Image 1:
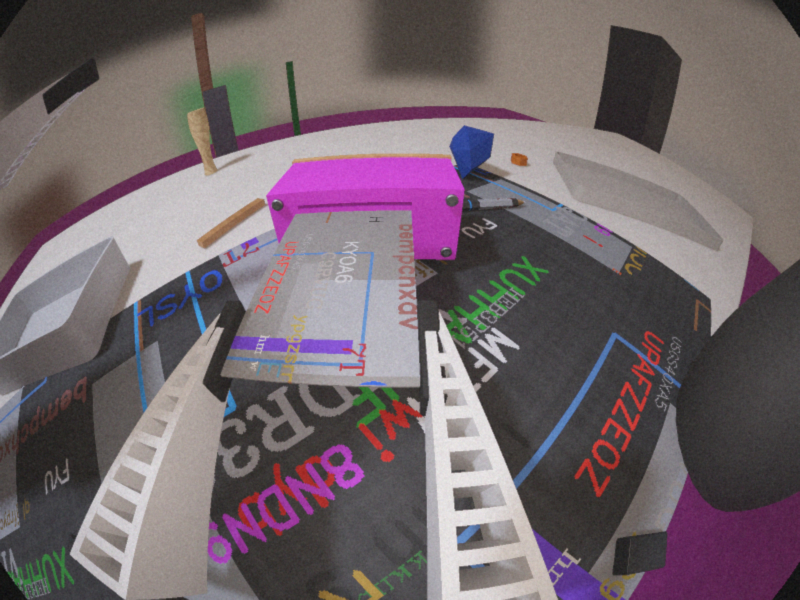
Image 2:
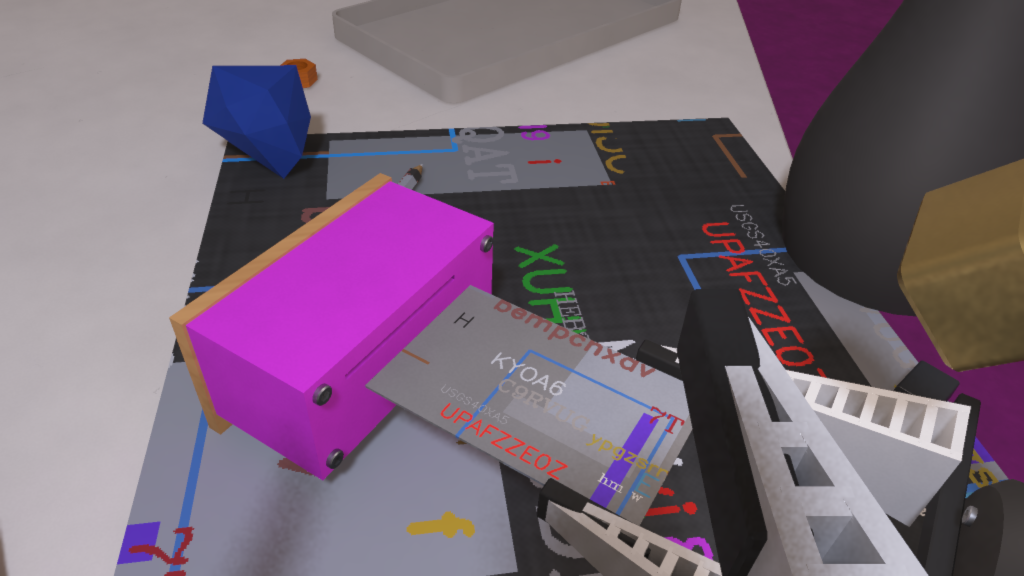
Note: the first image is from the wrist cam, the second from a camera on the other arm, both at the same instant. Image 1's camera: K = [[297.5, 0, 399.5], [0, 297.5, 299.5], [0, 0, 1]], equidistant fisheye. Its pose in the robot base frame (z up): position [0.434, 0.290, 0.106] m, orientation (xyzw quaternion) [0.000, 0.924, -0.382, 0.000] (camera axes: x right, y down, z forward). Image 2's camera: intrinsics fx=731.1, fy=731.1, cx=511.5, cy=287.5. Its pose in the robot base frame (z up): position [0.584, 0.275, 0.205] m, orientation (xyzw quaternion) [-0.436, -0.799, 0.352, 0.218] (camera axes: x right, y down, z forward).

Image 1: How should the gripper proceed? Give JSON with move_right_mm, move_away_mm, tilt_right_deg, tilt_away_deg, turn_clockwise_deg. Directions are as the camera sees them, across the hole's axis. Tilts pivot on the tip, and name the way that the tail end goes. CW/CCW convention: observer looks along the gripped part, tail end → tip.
{"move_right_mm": -0.3, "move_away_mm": -0.3, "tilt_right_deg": 0, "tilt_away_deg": 0, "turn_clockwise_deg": 0}
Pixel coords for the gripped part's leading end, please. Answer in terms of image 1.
(351, 211)
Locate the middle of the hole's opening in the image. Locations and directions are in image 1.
(353, 204)
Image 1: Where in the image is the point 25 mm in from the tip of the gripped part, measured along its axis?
(343, 242)
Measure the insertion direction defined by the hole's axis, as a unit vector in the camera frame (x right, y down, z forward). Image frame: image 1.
[0.00, -0.71, 0.71]
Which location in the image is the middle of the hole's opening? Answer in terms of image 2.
(404, 323)
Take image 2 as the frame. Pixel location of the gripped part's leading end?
(421, 332)
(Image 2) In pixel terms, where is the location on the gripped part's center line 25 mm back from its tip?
(487, 365)
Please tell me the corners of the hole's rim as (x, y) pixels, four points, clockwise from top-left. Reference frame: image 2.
(345, 375), (454, 274), (454, 279), (346, 380)
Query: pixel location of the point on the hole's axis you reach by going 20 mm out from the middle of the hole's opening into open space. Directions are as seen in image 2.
(456, 348)
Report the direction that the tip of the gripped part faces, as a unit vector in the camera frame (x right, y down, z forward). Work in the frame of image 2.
[-0.85, -0.38, 0.37]
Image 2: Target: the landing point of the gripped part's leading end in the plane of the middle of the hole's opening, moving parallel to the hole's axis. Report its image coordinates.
(404, 324)
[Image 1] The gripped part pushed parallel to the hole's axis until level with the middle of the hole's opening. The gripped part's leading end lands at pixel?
(353, 205)
